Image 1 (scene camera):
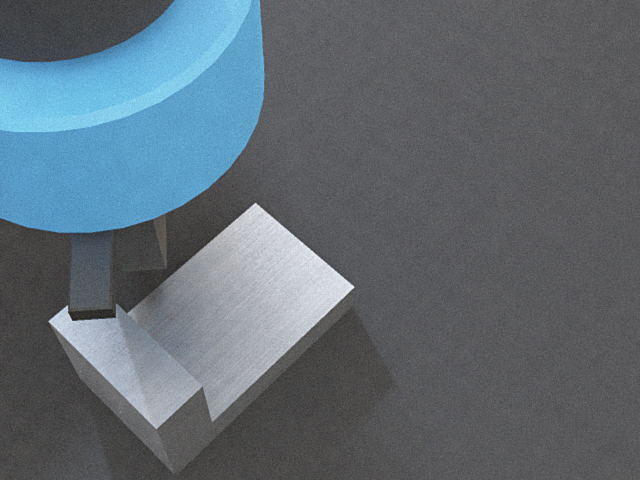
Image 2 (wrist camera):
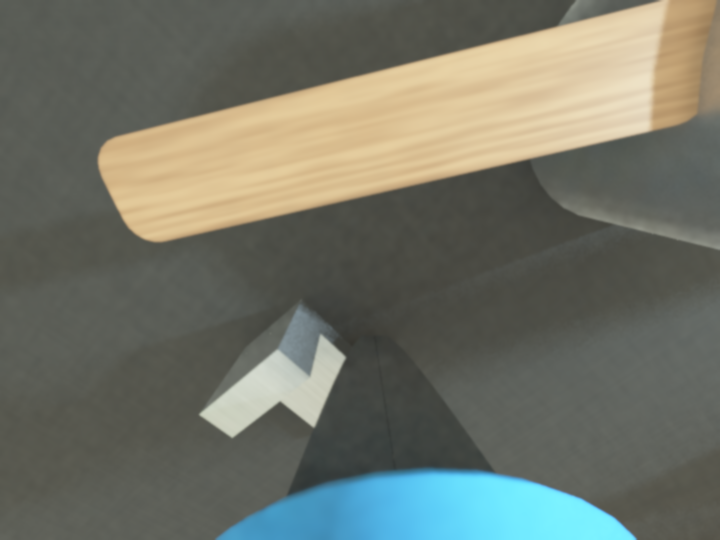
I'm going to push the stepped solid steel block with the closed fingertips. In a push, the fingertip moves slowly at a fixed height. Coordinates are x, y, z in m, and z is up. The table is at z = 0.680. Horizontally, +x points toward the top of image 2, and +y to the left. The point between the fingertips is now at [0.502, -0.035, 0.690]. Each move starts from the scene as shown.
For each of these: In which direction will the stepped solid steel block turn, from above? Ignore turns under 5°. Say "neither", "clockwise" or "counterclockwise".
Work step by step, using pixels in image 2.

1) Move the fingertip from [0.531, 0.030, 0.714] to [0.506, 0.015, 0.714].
Center of mass: [306, 375]
Path: [212, 320] to [258, 374]
Looking along the push, its line passes 0.004 m right of the center of mass.
That leaves almost no lever to turn it.
Answer: neither

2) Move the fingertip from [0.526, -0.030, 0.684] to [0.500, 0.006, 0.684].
Center of mass: [306, 375]
Path: [363, 299] to [297, 343]
Looking along the push, its line passes 0.014 m right of the center of mass.
Pushing on the right turns it counterclockwise.
Answer: counterclockwise

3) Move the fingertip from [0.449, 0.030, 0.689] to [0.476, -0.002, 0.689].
Center of mass: [306, 375]
Path: [261, 425] to [312, 386]
Looking along the push, its line passes 0.010 m right of the center of mass.
Pushing on the right turns it counterclockwise.
Answer: counterclockwise
